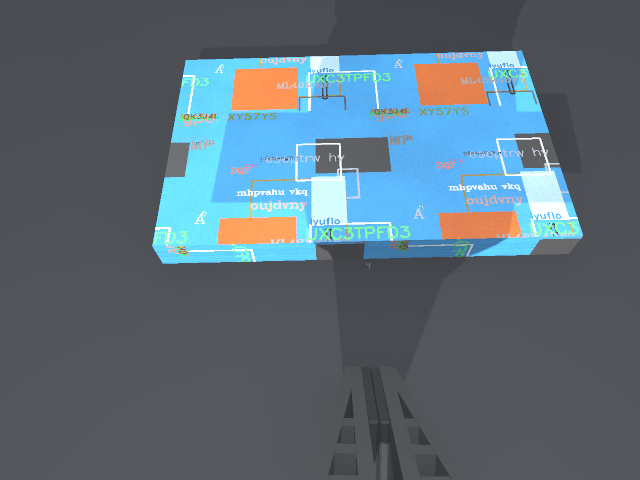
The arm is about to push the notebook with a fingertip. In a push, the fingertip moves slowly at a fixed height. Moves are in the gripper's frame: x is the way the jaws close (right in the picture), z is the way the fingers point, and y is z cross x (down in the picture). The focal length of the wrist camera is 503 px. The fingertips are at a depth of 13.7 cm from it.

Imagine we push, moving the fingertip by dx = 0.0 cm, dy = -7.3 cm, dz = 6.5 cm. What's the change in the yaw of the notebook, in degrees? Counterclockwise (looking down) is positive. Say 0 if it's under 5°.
0

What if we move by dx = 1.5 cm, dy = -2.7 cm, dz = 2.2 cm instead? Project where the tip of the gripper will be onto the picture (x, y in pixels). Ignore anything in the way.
(414, 275)
